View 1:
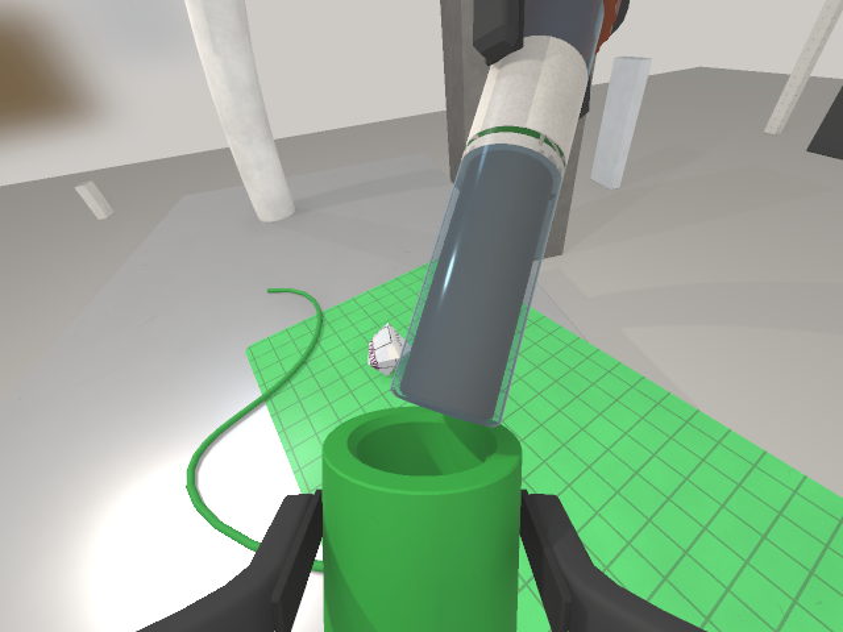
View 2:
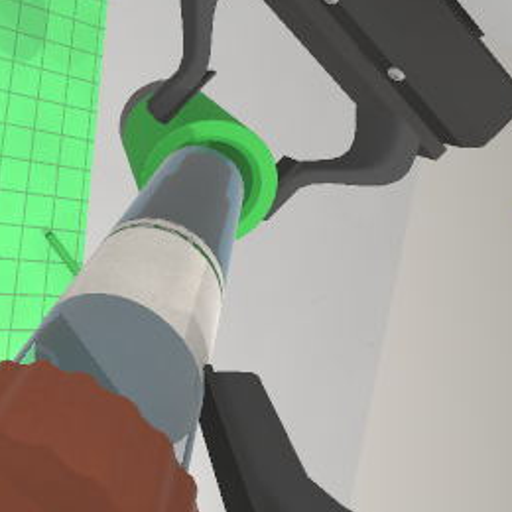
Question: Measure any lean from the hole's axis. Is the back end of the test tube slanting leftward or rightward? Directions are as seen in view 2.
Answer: It slants leftward.
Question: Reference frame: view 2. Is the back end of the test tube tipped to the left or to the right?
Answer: left
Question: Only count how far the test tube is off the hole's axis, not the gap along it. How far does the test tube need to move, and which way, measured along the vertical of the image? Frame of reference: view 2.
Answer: 2.0 mm toward the bottom
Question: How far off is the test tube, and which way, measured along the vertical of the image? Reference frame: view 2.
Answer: 2.0 mm toward the top
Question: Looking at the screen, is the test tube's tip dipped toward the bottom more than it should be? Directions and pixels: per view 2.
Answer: Yes
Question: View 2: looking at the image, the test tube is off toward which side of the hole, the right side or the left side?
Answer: the left side
